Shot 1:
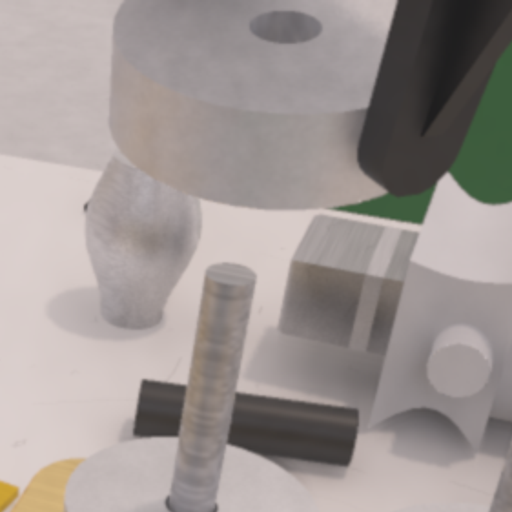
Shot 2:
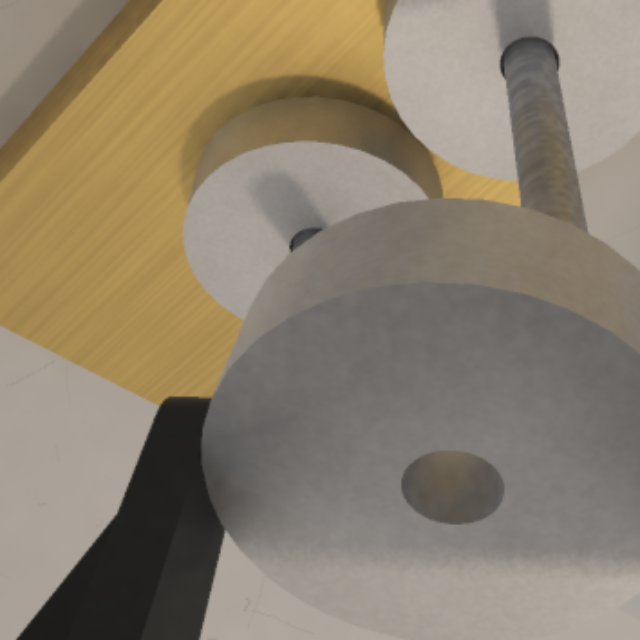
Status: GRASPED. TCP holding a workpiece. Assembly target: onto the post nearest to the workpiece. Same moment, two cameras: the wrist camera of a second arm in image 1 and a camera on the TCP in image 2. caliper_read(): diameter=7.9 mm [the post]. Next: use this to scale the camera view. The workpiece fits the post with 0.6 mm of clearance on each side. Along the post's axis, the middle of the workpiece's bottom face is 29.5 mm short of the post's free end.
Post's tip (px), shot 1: (230, 273)
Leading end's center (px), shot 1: (272, 121)
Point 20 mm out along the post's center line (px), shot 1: (252, 150)
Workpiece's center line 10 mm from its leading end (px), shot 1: (282, 51)
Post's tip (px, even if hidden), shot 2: (558, 249)
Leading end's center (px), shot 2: (465, 392)
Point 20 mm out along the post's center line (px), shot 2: (576, 365)
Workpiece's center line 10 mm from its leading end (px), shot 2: (456, 461)
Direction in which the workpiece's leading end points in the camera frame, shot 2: [0.02, -0.60, 0.80]
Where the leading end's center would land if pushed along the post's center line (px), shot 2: (455, 208)
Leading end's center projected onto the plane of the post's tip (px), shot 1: (238, 316)

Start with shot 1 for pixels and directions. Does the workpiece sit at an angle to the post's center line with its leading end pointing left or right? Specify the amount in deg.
Right, 2°

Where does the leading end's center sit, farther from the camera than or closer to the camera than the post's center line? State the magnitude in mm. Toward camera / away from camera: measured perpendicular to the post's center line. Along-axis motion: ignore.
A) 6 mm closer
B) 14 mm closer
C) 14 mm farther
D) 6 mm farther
B

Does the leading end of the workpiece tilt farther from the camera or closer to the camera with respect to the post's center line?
Farther

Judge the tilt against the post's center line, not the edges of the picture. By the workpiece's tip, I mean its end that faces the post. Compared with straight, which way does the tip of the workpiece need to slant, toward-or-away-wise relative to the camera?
Toward the camera

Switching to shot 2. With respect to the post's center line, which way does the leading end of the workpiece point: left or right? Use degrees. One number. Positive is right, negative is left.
6

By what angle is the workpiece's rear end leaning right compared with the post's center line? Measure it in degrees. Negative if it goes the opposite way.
-6

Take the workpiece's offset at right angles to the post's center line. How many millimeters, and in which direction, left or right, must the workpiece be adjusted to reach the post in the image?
12 mm, right

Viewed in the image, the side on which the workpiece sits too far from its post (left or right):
Left
